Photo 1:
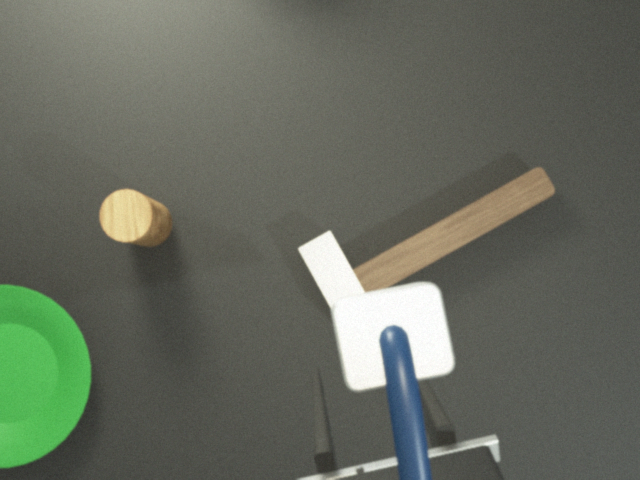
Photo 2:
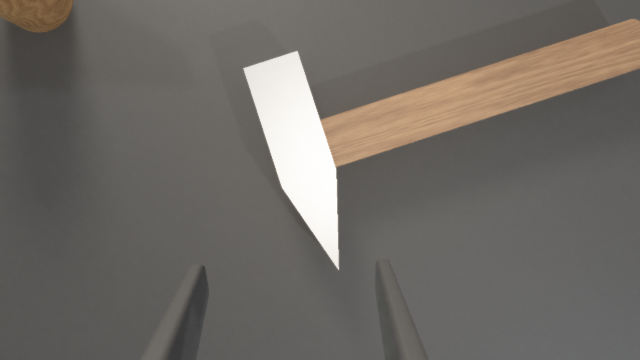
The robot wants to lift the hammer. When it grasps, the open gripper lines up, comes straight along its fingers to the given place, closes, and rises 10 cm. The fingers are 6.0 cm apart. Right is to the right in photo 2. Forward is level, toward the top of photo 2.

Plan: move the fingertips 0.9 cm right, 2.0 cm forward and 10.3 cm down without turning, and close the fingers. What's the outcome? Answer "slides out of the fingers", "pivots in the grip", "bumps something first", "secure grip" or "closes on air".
pivots in the grip

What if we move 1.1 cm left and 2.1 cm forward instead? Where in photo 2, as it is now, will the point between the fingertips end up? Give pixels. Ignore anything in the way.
[260, 216]

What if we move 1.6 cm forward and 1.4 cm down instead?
[293, 228]

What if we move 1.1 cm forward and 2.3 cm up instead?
[287, 254]

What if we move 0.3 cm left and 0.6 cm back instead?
[283, 292]

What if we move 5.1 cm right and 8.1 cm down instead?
[397, 246]

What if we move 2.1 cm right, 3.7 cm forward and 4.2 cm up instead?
[362, 170]

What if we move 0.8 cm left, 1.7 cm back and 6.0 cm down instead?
[281, 287]

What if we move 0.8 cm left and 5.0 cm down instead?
[278, 255]
